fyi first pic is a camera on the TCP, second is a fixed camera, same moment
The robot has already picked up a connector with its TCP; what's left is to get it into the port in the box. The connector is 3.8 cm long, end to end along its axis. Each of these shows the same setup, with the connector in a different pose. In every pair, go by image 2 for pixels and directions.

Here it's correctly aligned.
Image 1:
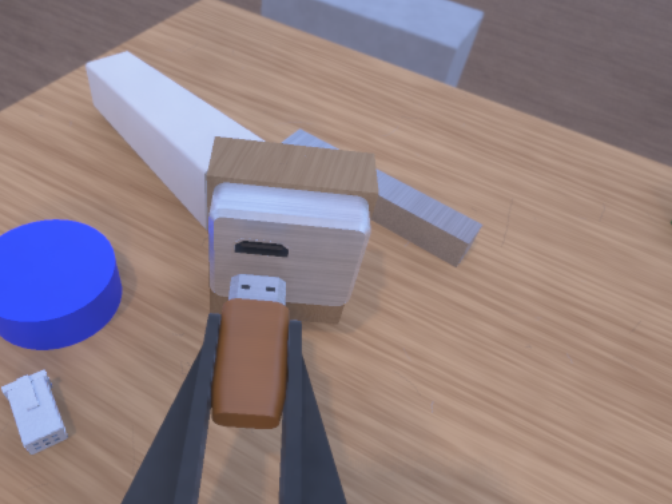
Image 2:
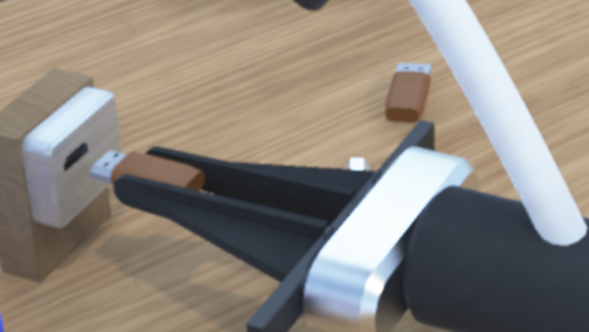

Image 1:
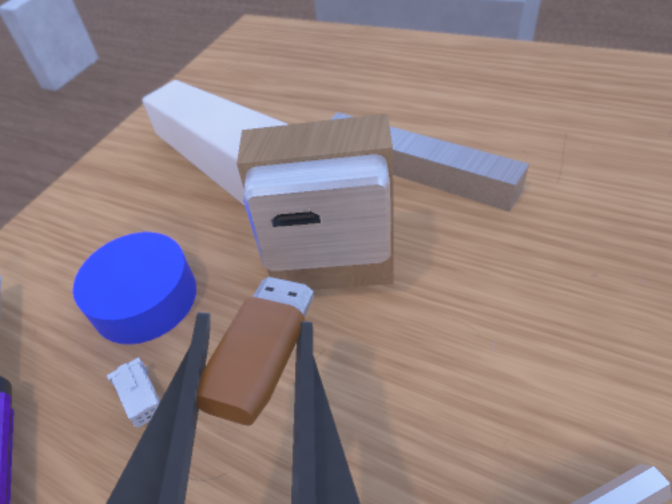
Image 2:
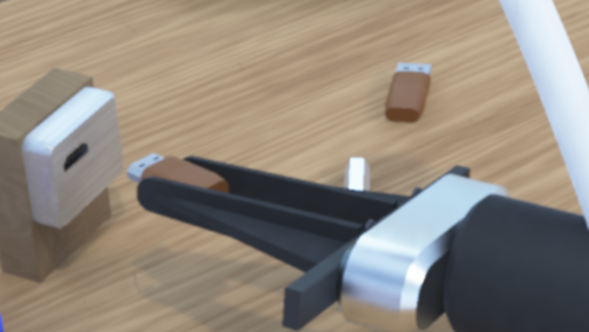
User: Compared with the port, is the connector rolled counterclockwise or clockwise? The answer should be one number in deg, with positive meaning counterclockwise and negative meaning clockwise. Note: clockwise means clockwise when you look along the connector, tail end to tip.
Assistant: -3
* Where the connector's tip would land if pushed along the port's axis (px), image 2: [73, 146]

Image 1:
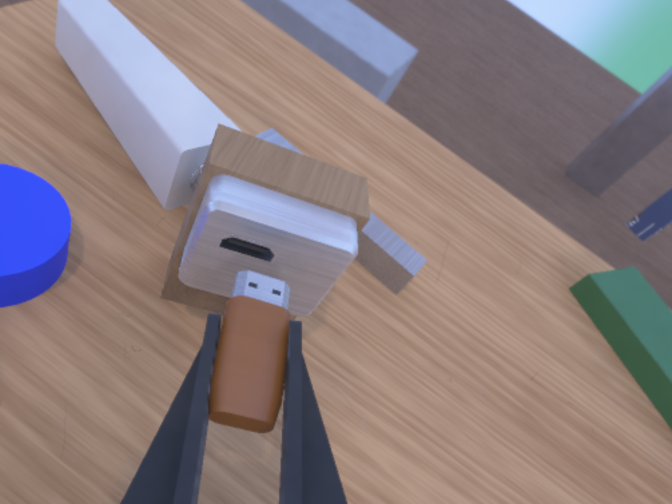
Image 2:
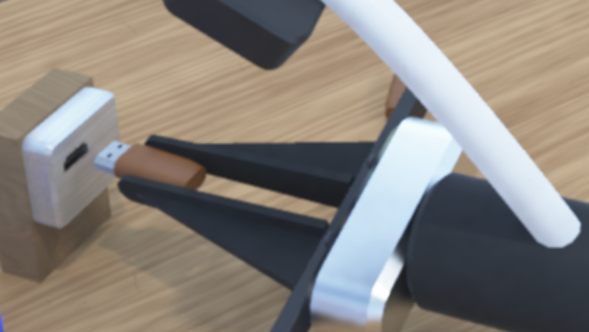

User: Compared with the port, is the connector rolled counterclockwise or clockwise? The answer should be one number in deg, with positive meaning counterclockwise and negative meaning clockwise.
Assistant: 1
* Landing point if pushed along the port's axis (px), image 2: [83, 147]

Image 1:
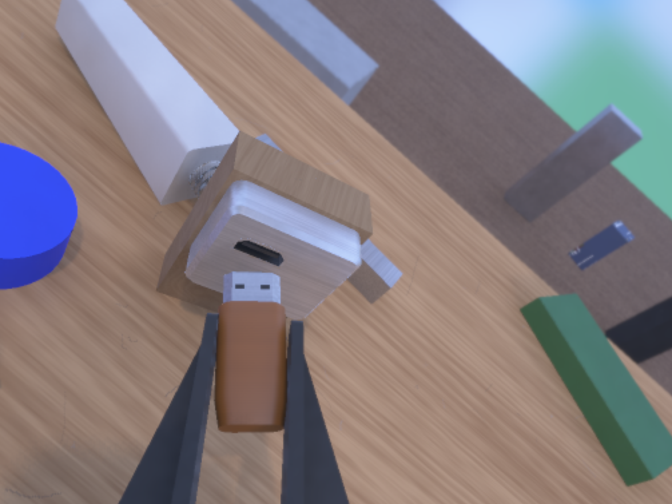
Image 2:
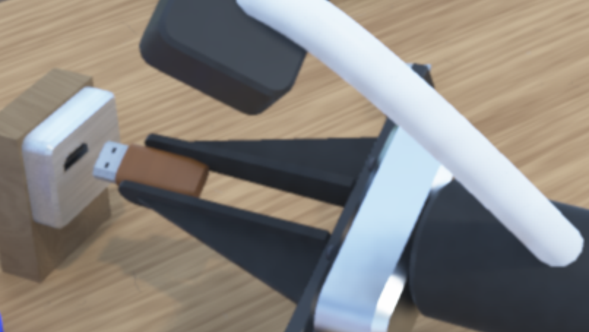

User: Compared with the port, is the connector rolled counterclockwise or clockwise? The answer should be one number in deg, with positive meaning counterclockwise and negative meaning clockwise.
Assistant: 24
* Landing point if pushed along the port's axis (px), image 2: [67, 149]
